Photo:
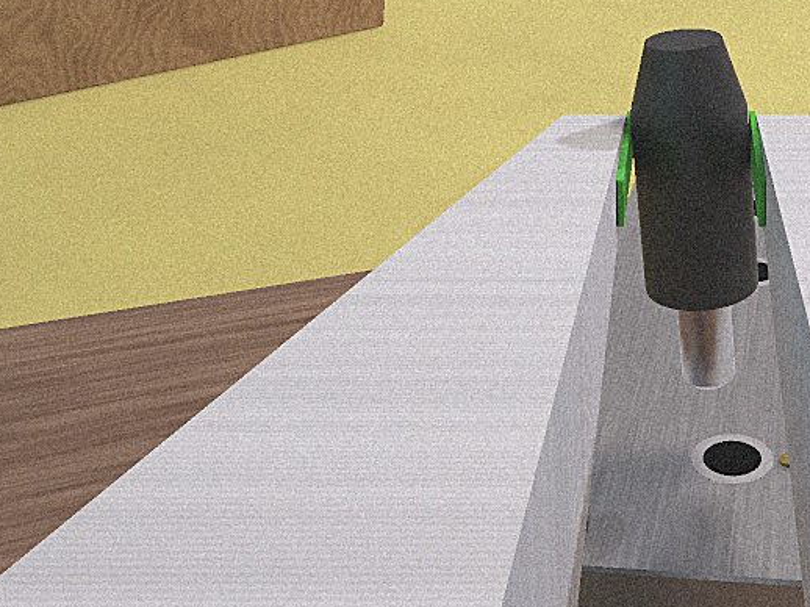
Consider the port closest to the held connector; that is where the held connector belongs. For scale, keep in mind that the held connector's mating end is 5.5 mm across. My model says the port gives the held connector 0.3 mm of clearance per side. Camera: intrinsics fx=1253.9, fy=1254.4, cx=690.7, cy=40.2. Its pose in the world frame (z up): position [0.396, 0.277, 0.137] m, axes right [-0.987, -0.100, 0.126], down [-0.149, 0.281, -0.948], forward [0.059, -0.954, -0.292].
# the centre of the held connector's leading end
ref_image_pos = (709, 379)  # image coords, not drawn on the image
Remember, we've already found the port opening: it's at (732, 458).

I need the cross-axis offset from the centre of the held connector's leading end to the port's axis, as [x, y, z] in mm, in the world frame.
[-2.5, 1.1, 0.3]

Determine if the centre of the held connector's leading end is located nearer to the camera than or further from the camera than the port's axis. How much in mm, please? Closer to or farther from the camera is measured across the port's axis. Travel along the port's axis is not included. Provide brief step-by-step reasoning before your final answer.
Leading end at (709, 379), port at (732, 458)
Gap along the axis ≈ 8.4 mm
Pushed straight in, it lands at (709, 450)
Its miss has a component of 7.5 px further from the camera
Scale that way ≈ 5.72 px/mm
Offset = 7.5 / 5.72 = 1.3 mm
=> further, 1.3 mm

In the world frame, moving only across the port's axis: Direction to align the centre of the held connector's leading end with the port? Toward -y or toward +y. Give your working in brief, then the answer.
Move to the right ≈ 2.4 mm, along [-0.99, -0.07, 0.13]
Move further from the camera ≈ -1.3 mm, along [0.07, -1.00, -0.01]
y: 2.4 × -0.07 + -1.3 × -1.0 = 1.1 mm
=> +y

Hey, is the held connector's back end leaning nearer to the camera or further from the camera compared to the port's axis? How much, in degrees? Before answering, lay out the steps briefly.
If it were straight, the held connector would be seen about 58° from end-on
It's seen about 59° from end-on
Its back end leans 59 - 58 = 1° further from the camera, so its leading end points nearer to the camera
=> further, 1°

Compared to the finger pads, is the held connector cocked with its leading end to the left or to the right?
right

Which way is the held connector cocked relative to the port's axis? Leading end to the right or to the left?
right

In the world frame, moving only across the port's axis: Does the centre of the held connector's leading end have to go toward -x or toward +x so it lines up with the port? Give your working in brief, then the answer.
Move to the right ≈ 2.4 mm, along [-0.99, -0.07, 0.13]
Move further from the camera ≈ -1.3 mm, along [0.07, -1.00, -0.01]
x: 2.4 × -0.99 + -1.3 × 0.07 = -2.5 mm
=> -x

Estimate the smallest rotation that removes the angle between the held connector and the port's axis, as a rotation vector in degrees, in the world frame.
[0, -4, 0]

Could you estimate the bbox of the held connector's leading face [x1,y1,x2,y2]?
[691, 369, 727, 389]

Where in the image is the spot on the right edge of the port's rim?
(761, 458)

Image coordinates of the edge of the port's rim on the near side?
(732, 476)

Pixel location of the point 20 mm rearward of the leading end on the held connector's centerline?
(695, 201)

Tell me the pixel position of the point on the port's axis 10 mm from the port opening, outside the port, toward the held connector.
(733, 373)

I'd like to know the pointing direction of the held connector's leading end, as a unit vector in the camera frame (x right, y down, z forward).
[0.07, 0.96, 0.28]

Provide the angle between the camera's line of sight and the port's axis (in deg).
55°

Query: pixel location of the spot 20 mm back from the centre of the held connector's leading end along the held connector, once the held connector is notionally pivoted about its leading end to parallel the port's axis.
(710, 201)
